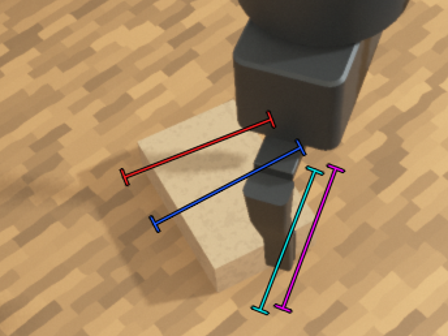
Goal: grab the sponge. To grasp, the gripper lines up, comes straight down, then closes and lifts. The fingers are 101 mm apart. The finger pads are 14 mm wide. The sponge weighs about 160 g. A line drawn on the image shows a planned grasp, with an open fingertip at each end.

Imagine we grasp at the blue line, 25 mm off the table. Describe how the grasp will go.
It's held firmly, and lifts cleanly.
